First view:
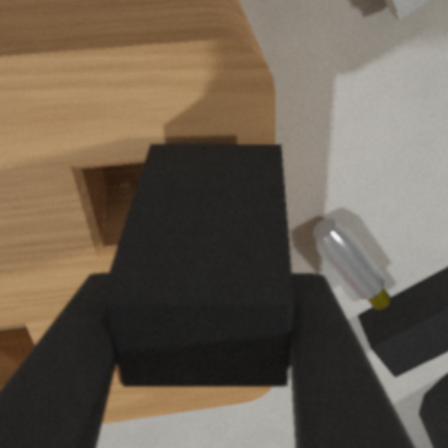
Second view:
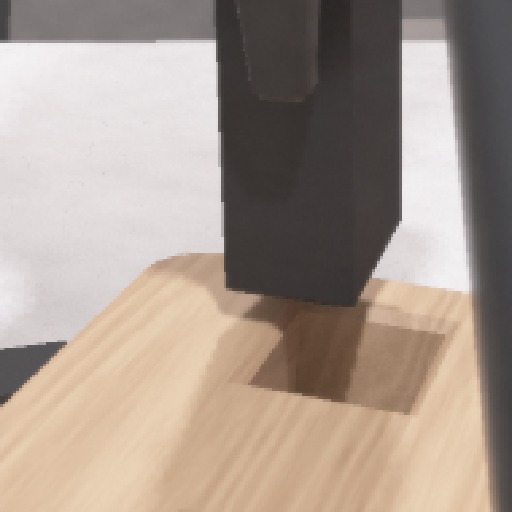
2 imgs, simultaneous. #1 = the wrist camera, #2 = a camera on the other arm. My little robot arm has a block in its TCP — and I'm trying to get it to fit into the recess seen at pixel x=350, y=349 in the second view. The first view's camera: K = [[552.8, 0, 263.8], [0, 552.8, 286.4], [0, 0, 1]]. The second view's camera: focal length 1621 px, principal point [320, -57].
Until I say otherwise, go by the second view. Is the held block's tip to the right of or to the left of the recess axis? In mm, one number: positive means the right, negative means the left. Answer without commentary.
-6
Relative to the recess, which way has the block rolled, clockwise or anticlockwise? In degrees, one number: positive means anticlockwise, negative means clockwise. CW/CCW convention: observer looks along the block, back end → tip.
-2
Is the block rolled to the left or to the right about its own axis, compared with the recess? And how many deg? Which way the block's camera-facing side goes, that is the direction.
Left, 2 deg
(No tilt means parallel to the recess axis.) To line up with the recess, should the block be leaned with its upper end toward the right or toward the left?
Its upper end should be leaned toward the right.
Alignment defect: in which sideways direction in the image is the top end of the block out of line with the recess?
Left
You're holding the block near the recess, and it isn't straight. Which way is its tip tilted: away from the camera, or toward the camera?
away
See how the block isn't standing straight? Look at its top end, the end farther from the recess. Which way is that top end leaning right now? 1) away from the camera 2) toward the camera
2
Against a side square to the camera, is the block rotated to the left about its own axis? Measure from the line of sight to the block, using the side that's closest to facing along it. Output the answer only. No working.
Yes
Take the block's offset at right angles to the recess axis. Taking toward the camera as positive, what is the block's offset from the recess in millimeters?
-17 mm
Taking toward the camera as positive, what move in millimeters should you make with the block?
17 mm
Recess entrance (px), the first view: [156, 207]
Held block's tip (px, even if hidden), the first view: [218, 183]
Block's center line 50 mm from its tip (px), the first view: [201, 345]
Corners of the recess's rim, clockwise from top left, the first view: [80, 172], [216, 158], [222, 237], [102, 251]
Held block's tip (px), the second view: [316, 257]
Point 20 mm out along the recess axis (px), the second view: [360, 218]
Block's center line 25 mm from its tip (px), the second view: [313, 108]
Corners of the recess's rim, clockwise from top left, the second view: [301, 299], [446, 323], [406, 408], [243, 378]
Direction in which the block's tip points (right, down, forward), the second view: [0.02, 0.95, 0.30]
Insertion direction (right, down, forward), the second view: [-0.07, 0.98, 0.17]
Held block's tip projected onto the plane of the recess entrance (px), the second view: [313, 302]
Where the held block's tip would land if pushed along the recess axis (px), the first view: [214, 166]
